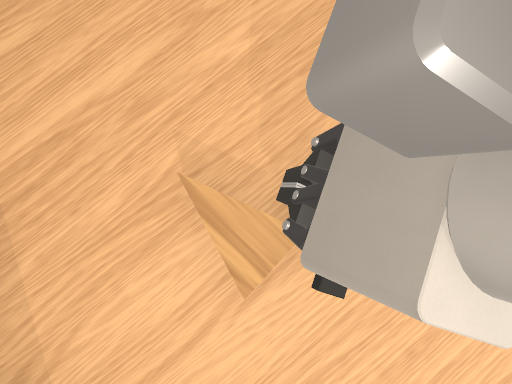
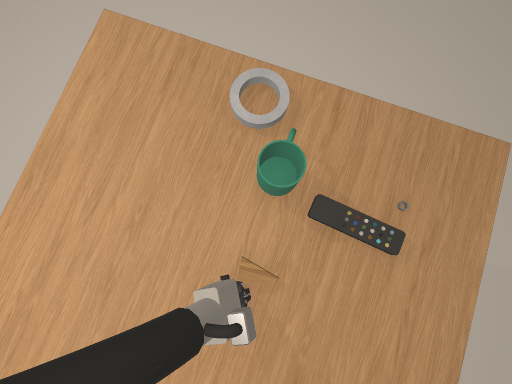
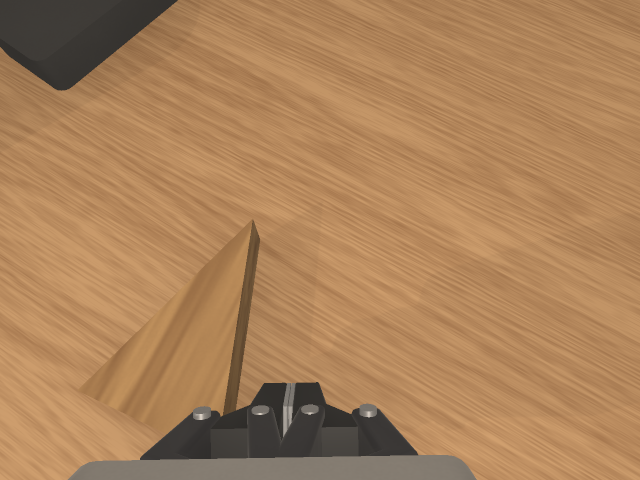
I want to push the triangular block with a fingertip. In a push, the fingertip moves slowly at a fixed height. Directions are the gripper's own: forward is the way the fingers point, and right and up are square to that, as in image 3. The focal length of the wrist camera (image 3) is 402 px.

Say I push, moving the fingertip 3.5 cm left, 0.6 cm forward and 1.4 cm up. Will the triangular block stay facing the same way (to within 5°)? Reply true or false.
false

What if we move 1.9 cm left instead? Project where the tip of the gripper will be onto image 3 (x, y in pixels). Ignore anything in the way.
(231, 417)

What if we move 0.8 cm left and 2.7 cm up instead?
(267, 335)
